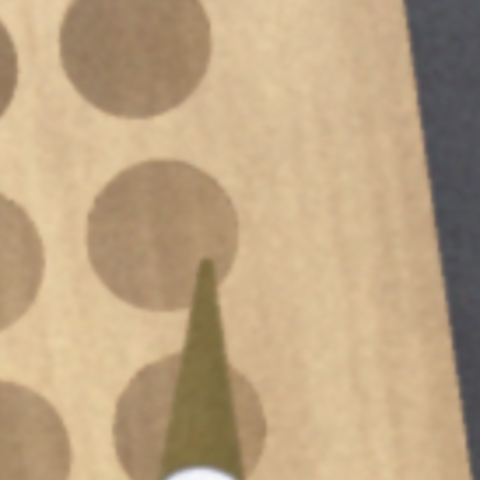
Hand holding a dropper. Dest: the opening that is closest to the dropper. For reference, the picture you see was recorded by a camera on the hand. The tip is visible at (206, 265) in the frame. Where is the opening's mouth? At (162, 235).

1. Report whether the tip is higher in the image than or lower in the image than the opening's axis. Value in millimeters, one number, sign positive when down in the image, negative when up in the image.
3.2

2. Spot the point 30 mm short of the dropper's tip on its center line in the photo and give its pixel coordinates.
(201, 458)

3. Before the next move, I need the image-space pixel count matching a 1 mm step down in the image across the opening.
13.6

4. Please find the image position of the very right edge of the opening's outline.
(238, 235)

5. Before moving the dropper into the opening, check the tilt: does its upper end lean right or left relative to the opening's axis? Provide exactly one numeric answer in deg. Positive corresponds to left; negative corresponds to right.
1

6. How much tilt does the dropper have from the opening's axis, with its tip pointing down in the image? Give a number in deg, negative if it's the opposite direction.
-29

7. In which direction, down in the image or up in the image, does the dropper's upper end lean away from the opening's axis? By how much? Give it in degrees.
Down, 29 degrees

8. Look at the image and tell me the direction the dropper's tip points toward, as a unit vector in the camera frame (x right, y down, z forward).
[0.01, -0.45, 0.89]

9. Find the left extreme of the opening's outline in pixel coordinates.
(85, 235)

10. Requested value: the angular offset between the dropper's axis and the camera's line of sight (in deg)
22 degrees

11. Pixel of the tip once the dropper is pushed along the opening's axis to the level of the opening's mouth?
(205, 278)

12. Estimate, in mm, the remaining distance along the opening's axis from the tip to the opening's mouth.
Can't tell exactly from nearly end-on: about 2 to 20 mm. A side view would help.

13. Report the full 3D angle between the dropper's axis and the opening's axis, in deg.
29 degrees
